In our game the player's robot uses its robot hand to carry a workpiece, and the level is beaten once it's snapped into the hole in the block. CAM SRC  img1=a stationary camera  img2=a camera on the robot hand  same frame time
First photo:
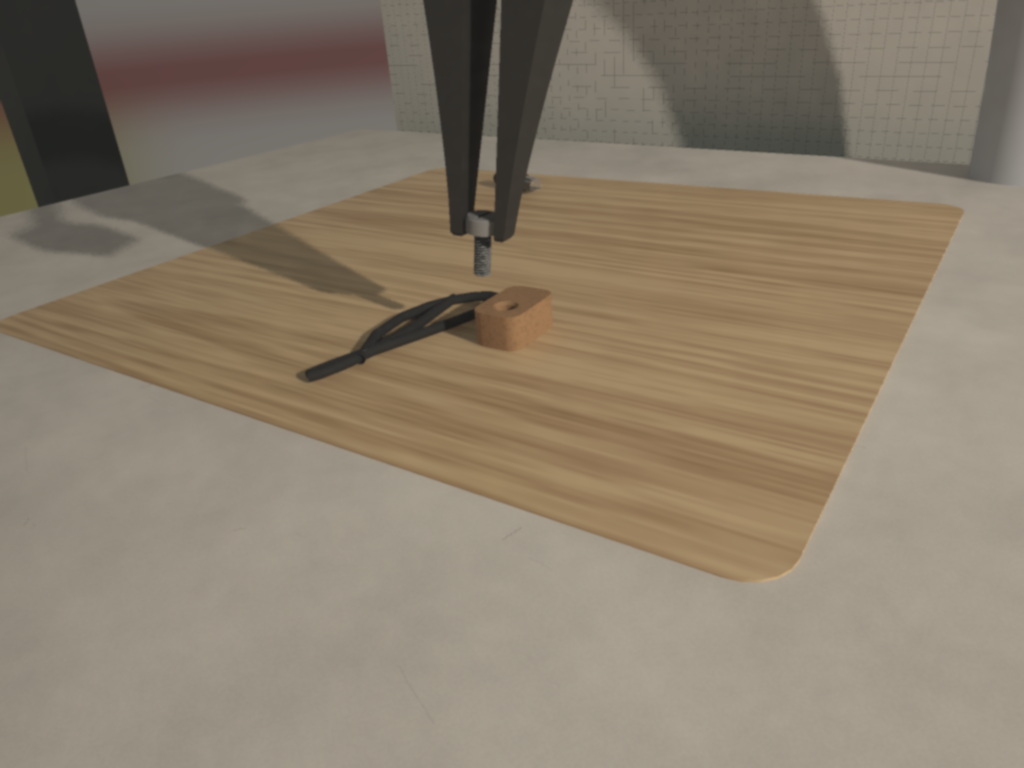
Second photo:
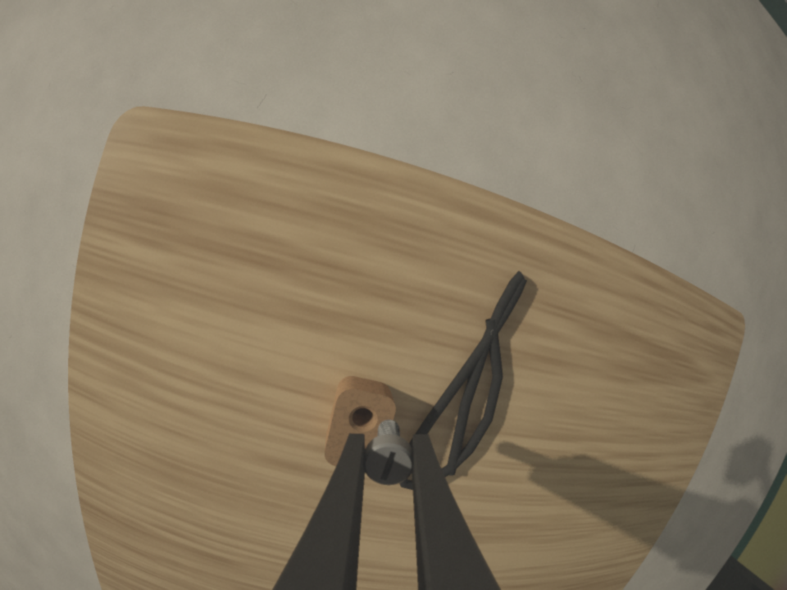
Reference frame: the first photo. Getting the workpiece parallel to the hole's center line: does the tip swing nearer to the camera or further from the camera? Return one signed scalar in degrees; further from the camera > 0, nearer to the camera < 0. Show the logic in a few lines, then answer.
If it were straight, the workpiece would be seen about 71° from end-on
It's seen about 67° from end-on
Its back end leans 71 - 67 = 4° nearer to the camera, so its tip points further from the camera
Answer: -4

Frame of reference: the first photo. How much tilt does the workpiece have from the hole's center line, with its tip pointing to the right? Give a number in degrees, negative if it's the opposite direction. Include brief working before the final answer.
Tip at (482, 273)
20 mm back along its center line: (482, 231)
If it were straight, that would be at (478, 230)
The difference has a component of 4.4 px to the right
At about 2.29 px/mm, that's 4.4 / 2.29 = 1.9 mm
Its back end leans asin(1.9 / 20) = 5° that way, so its tip points to the left
Answer: -5

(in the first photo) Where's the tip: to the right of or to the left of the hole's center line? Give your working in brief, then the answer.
Tip at (482, 273), hole at (505, 305)
Gap along the axis ≈ 16.4 mm
Pushed straight in, it lands at (485, 307)
Its miss has a component of 20.3 px to the left
Scale that way ≈ 2.17 px/mm
Offset = 20.3 / 2.17 = 9.4 mm
Answer: left

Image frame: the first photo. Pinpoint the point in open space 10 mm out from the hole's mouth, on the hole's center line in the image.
(504, 285)

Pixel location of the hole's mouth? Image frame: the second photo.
(363, 419)

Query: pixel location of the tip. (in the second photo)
(388, 428)

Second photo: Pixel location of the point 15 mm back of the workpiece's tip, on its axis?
(388, 447)

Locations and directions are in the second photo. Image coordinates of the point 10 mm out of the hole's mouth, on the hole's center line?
(364, 430)

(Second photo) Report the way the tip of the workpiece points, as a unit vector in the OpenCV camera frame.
[-0.01, -0.07, 1.00]

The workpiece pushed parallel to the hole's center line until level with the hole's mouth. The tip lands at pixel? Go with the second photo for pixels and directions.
(384, 410)

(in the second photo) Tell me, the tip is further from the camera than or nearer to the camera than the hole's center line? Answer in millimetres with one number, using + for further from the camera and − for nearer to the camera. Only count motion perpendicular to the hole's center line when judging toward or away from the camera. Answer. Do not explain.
-2.1
